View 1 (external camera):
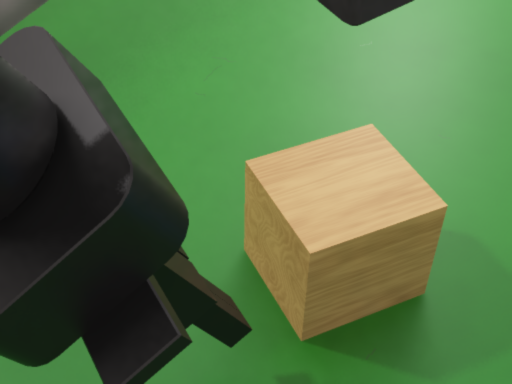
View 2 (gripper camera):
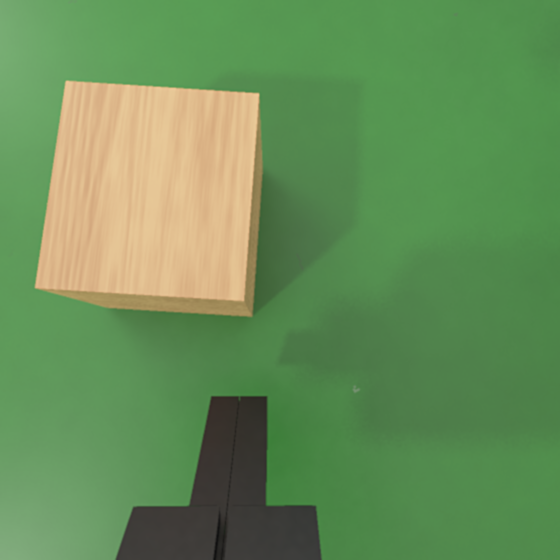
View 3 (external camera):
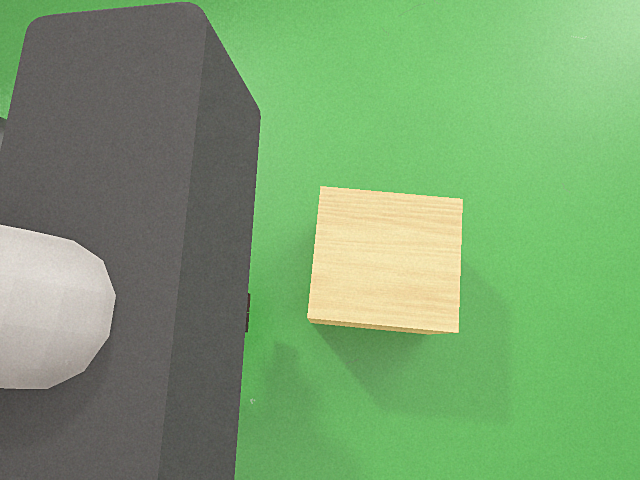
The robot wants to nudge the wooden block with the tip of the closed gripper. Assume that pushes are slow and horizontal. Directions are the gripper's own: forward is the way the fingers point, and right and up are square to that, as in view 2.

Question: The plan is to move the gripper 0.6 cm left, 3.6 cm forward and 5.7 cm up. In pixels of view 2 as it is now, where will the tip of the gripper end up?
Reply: (224, 202)

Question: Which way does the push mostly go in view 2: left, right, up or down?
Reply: up

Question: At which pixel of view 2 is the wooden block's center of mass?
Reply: (172, 215)

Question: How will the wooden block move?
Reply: It slides, and turns counterclockwise by about 30° (seen from above).

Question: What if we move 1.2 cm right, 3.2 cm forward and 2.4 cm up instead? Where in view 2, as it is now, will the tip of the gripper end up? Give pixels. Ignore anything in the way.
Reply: (278, 296)

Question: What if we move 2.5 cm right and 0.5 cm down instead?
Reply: (318, 420)

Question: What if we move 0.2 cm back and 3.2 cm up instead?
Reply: (236, 323)

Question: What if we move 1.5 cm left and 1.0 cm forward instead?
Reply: (197, 388)
